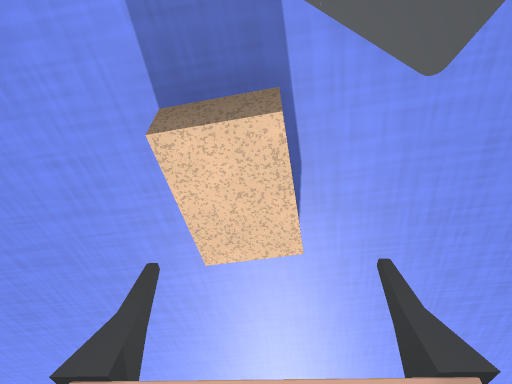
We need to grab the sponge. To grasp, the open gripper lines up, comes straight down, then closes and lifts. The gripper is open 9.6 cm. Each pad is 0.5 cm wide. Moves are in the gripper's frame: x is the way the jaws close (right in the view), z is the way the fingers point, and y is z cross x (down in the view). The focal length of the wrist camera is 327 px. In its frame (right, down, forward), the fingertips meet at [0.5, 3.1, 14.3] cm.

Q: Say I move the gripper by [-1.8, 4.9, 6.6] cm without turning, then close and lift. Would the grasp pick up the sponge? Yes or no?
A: Yes
